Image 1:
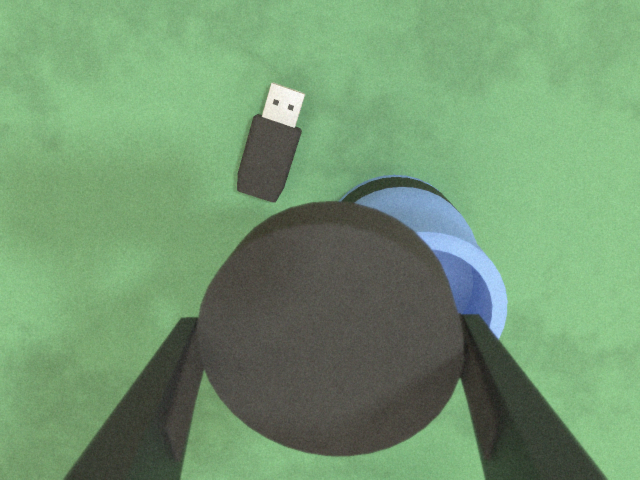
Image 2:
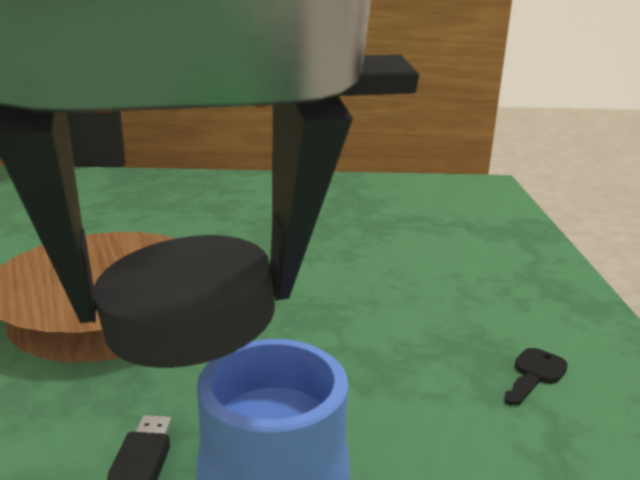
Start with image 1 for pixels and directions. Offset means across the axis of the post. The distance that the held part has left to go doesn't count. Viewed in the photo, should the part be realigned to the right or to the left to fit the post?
Right
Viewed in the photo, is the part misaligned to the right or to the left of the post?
Left
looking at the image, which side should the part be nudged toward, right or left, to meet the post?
right
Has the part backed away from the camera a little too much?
No
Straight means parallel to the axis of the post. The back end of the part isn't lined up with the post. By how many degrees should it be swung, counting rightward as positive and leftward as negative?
+6°
